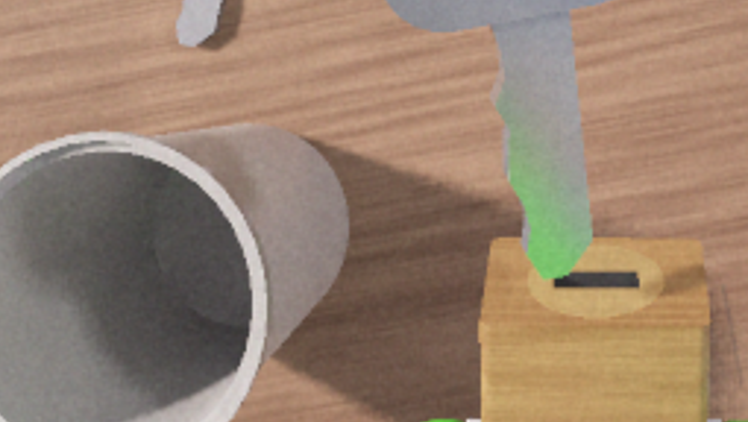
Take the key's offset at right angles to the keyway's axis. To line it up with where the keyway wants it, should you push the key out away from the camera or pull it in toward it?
Push out
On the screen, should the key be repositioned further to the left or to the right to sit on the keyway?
It should be repositioned further to the right.
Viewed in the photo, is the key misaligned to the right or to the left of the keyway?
Left
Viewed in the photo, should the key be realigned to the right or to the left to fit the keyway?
Right
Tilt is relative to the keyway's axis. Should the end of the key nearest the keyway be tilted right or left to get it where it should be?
left
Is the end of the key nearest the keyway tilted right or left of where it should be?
right
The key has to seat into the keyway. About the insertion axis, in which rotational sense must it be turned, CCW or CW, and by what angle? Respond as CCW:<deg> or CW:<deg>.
CW:16
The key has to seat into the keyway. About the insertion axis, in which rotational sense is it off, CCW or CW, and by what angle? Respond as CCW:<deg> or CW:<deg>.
CCW:16
